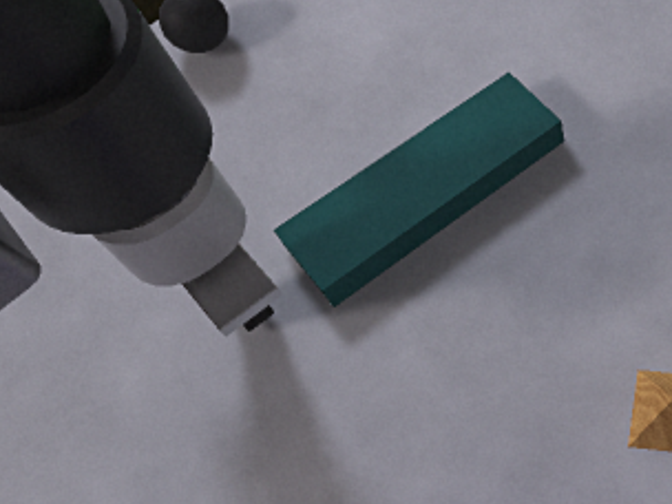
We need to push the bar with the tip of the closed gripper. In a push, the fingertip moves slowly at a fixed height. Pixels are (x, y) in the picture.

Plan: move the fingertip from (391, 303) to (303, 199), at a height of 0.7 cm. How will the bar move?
It slides, and turns clockwise by about 45° (seen from above).
